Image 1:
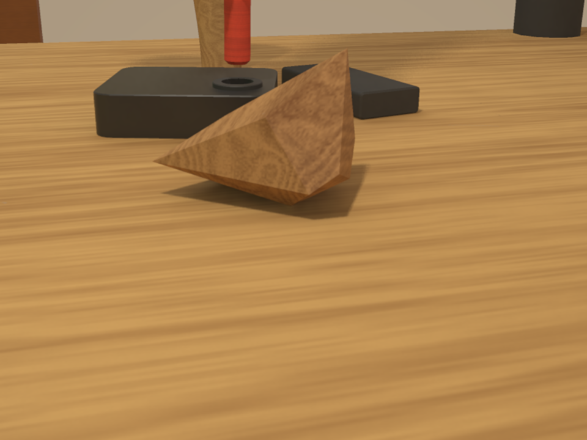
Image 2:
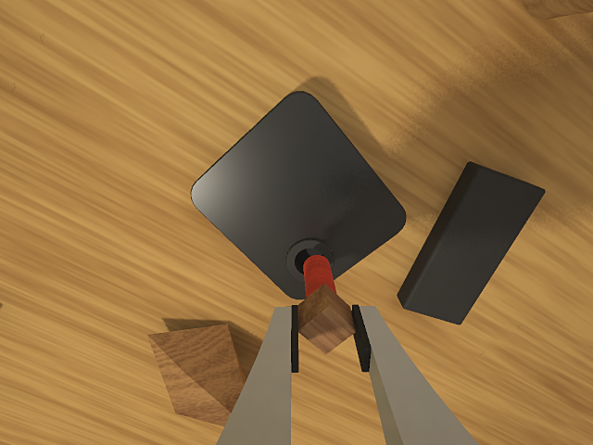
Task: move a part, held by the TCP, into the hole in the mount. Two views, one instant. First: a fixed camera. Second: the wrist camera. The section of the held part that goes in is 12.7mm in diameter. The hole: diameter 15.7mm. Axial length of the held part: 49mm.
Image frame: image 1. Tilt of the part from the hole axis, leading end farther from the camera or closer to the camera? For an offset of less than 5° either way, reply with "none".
none
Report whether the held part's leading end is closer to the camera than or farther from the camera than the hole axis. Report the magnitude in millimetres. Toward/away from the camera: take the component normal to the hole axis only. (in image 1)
Farther, 3.8 mm
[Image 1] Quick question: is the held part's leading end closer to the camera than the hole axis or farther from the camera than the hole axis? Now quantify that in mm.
Farther, 3.8 mm
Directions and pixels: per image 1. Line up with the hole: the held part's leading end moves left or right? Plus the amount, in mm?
Left, 0.1 mm
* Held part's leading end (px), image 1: (237, 63)
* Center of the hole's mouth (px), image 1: (237, 81)
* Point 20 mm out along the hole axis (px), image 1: (236, 39)
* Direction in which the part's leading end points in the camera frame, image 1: [-0.02, 0.94, 0.34]
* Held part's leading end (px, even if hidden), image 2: (316, 264)
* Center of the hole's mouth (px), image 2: (309, 262)
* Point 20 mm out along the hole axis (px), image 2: (311, 283)
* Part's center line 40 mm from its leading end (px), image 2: (324, 316)
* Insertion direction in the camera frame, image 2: [0.00, -0.38, 0.93]
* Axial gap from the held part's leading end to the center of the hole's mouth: 7.9 mm
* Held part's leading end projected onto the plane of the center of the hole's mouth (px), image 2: (315, 257)
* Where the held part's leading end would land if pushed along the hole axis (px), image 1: (237, 79)
